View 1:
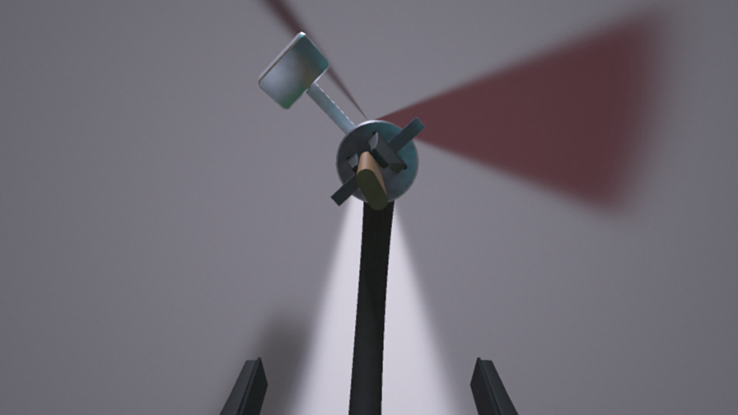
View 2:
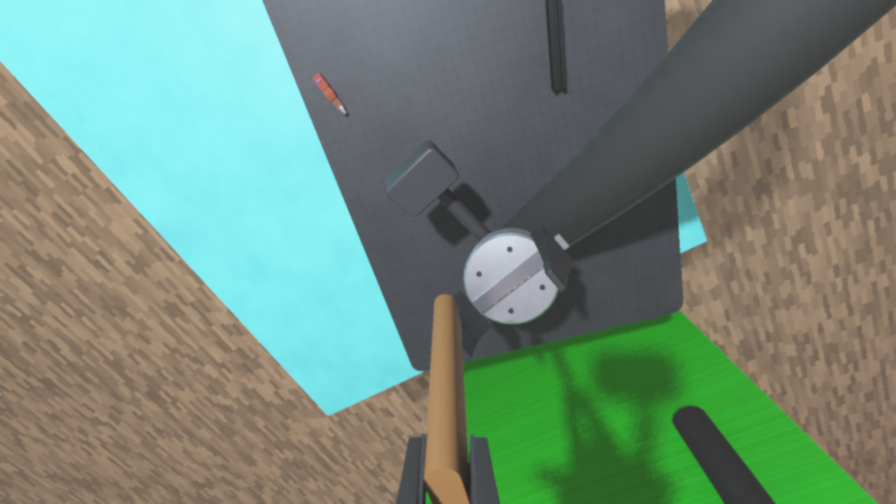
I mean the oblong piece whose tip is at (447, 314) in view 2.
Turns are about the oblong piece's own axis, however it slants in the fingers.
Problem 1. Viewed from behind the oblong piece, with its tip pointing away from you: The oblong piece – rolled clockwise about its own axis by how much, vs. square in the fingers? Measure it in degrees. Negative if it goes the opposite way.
-13.9
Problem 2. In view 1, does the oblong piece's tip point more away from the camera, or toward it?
Toward
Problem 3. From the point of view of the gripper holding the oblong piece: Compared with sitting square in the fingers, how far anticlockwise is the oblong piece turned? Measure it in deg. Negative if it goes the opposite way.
13.9
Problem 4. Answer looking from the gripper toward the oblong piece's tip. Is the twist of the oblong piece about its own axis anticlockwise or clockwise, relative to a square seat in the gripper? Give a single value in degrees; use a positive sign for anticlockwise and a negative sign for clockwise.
13.9
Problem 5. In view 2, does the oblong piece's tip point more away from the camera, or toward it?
Away
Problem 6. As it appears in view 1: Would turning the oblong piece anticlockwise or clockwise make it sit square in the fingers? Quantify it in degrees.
Anticlockwise, 13.9°
